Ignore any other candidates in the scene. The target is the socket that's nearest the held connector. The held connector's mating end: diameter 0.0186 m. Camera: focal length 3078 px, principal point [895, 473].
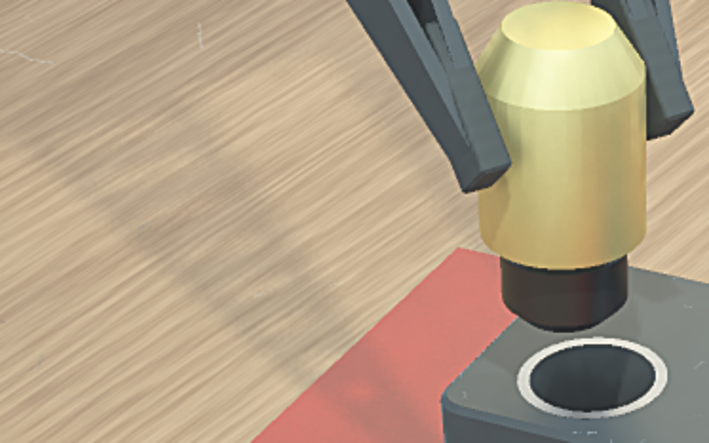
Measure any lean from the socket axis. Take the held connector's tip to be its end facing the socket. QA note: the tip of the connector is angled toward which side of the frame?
Left

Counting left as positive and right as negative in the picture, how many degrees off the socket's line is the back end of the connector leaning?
-2°

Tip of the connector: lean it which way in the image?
Right

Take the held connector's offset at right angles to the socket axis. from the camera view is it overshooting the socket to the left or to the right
to the left

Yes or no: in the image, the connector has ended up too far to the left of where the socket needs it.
Yes

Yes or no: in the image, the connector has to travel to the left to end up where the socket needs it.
No
